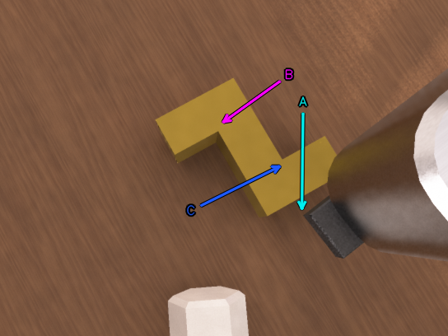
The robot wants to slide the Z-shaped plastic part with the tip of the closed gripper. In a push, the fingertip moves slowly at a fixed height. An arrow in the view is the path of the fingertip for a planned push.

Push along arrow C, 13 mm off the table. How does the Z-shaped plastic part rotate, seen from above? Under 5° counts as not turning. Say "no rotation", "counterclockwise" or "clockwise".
counterclockwise
